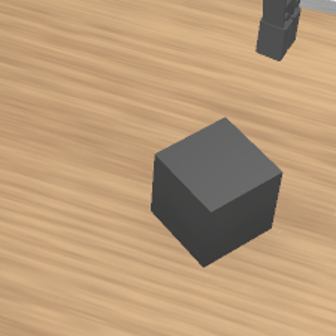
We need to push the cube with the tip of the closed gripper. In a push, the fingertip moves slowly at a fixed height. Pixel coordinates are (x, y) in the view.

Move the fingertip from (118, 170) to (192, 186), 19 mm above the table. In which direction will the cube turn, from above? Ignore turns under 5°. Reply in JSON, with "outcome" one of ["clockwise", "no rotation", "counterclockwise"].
{"outcome": "counterclockwise"}
